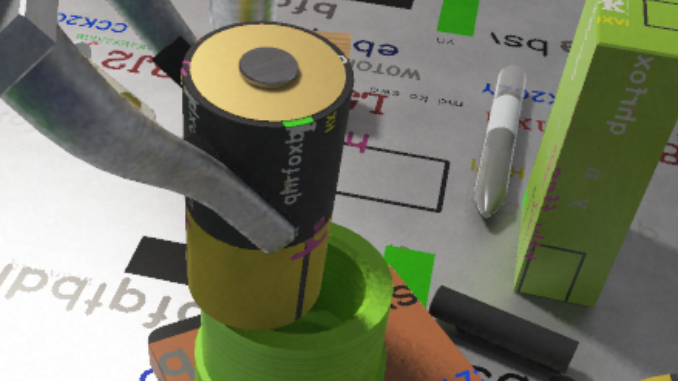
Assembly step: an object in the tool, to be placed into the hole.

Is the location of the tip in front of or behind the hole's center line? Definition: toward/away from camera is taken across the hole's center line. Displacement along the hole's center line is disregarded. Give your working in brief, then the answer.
Tip at (254, 278), hole at (296, 278)
Gap along the axis ≈ 1.6 mm
Pushed straight in, it lands at (254, 282)
Its miss has a component of 7.0 px toward the viewer
Scale that way ≈ 2.79 px/mm
Offset = 7.0 / 2.79 = 2.5 mm
So: In front
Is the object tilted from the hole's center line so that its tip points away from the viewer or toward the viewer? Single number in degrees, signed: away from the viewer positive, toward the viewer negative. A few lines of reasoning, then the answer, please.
If it were straight, the object would be seen about 46° from end-on
It's seen about 41° from end-on
Its back end leans 46 - 41 = 5° toward the viewer, so its tip points away from the viewer
So: 5
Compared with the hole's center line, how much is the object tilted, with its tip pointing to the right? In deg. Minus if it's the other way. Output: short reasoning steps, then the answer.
Tip at (254, 278)
50 mm back along its center line: (265, 116)
If it were straight, that would be at (260, 101)
The difference has a component of 6.4 px to the right
At about 4.94 px/mm, that's 6.4 / 4.94 = 1.3 mm
Its back end leans asin(1.3 / 50) = 1° that way, so its tip points to the left
So: -1
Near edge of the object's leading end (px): (250, 331)
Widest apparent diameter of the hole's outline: 140 px
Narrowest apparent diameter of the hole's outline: 96 px
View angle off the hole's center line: 46°
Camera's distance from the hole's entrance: 21.9 cm
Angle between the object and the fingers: 42°
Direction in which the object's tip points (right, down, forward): [-0.07, 0.60, 0.80]
